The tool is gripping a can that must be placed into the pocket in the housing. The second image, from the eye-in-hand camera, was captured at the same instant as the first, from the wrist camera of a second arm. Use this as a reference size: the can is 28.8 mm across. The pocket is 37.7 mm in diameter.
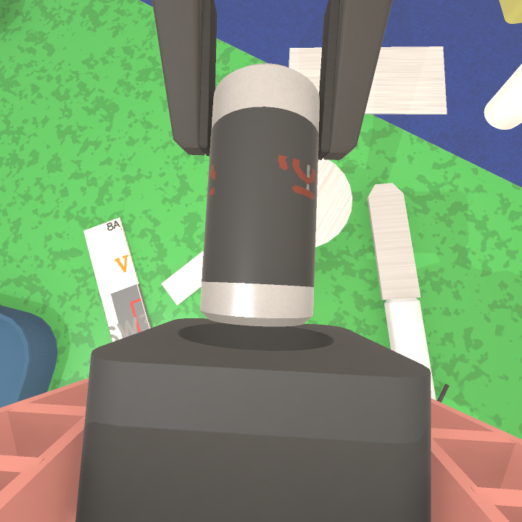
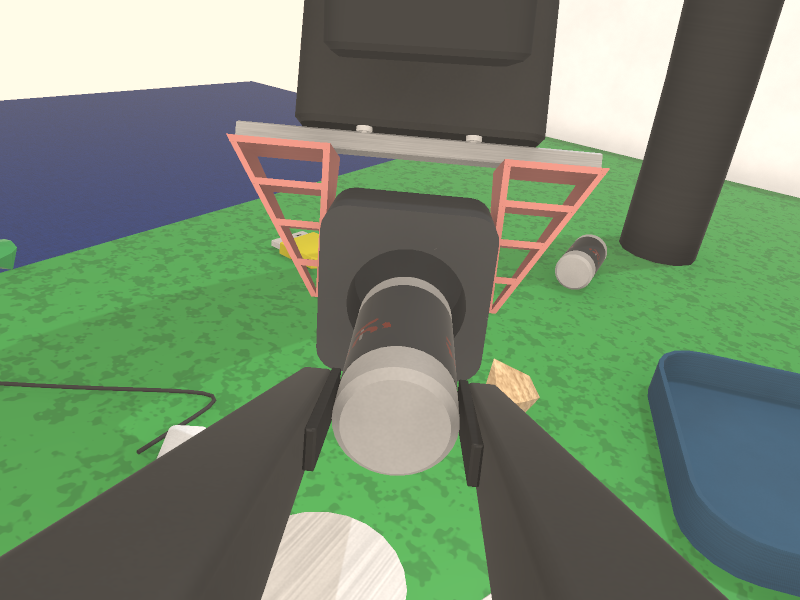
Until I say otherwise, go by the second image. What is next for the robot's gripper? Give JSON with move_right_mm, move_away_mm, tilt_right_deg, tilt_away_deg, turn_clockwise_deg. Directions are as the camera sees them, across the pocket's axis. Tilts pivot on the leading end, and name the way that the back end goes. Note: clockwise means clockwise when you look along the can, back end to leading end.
{"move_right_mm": -0.1, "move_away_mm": -2.5, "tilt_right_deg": 0, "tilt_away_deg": 0, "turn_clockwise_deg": 0}
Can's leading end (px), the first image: (256, 319)
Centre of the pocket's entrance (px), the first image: (255, 333)
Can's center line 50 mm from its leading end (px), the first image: (264, 134)
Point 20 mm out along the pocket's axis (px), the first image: (259, 253)
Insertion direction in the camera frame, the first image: [-0.05, 1.00, -0.08]
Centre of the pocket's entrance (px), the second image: (406, 306)
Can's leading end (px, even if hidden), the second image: (405, 317)
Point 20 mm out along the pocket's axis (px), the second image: (403, 333)
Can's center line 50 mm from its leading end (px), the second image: (397, 404)
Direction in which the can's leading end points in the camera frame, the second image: [0.05, -0.38, 0.92]
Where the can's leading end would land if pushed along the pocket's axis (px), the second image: (405, 313)
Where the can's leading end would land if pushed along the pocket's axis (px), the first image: (255, 331)
